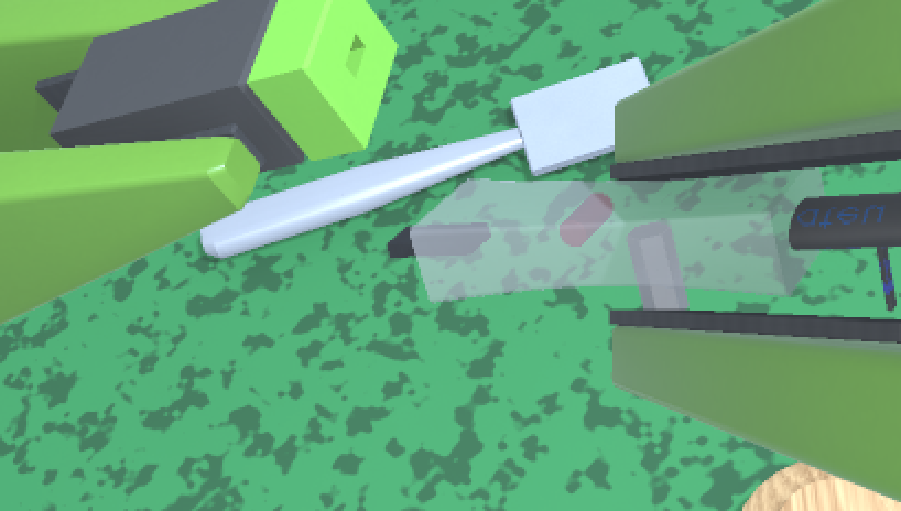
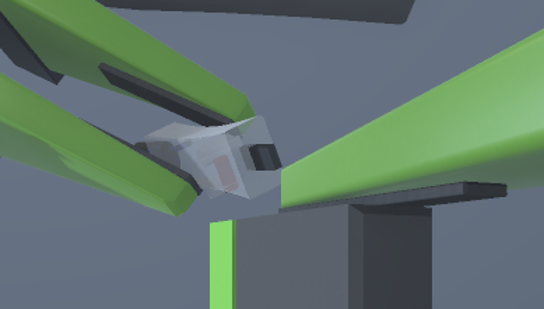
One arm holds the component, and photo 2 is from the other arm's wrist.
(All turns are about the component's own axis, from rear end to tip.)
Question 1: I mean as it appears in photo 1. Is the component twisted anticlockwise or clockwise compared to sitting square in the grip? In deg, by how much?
27.1° anticlockwise
